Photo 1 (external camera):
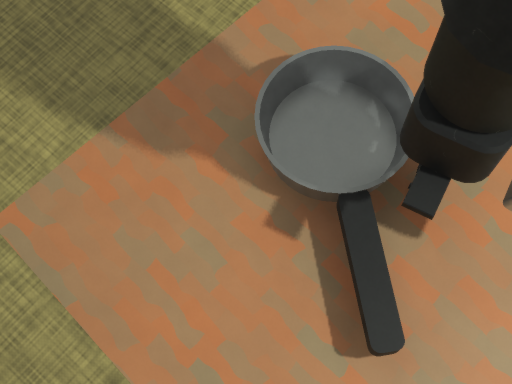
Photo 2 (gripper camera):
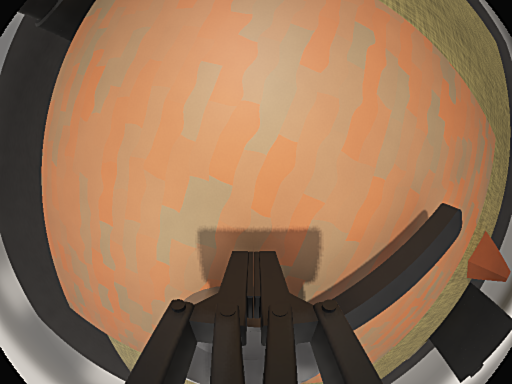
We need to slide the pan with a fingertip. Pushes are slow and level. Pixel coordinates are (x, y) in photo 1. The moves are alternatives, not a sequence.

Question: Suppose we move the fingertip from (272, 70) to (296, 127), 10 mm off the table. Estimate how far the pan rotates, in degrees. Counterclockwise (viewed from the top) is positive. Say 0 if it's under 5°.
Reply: 21

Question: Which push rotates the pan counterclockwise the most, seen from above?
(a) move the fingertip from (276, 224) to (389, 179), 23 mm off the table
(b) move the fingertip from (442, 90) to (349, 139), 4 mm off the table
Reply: (a)

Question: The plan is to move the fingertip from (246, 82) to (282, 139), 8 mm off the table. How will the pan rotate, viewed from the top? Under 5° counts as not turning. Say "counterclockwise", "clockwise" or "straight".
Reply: counterclockwise
